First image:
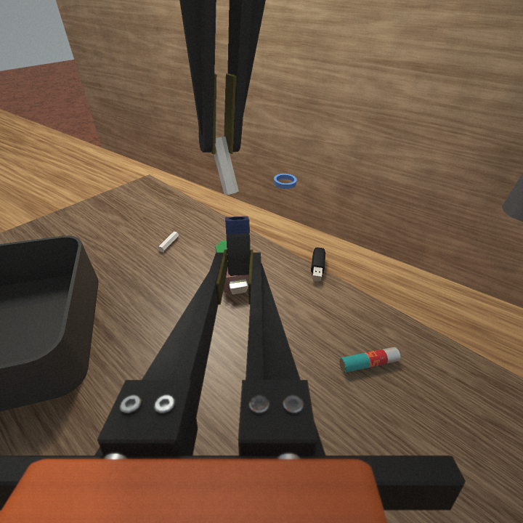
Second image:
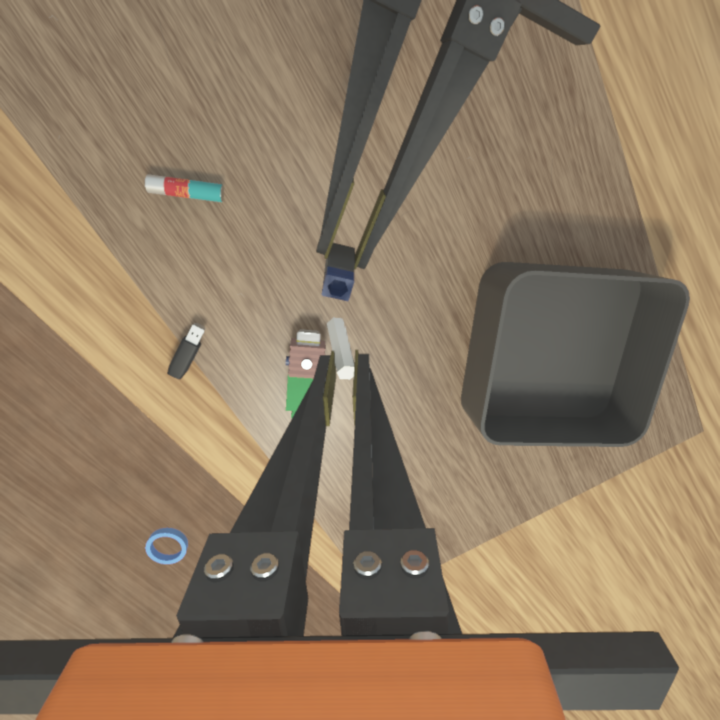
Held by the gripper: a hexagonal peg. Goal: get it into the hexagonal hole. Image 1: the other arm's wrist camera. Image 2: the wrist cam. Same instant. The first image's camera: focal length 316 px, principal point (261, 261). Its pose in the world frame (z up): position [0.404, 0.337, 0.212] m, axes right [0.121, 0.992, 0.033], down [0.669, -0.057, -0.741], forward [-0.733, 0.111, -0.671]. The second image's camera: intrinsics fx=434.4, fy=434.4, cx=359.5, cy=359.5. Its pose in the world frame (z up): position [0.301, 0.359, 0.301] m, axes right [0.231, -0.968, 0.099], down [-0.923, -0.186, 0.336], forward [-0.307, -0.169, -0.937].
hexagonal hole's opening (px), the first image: (237, 218)
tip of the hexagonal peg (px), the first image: (231, 193)
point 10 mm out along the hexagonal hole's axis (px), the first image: (236, 198)
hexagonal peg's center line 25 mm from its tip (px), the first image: (218, 143)
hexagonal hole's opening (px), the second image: (337, 288)
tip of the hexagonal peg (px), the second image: (335, 324)
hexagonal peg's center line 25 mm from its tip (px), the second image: (346, 368)
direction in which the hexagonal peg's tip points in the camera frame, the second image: [-0.19, -0.71, 0.68]
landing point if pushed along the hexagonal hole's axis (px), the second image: (337, 307)
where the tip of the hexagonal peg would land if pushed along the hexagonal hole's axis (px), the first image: (232, 215)
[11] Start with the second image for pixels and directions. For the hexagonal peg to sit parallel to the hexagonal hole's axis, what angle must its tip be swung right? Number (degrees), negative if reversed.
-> +11
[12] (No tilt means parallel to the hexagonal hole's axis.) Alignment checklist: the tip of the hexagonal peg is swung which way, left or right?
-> left
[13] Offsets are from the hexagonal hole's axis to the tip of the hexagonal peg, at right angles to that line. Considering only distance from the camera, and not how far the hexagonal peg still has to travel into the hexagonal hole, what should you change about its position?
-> Move it closer to the camera
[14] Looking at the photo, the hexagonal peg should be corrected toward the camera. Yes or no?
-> Yes
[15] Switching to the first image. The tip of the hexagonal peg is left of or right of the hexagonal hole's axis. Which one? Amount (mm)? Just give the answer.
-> left, 2.2 mm
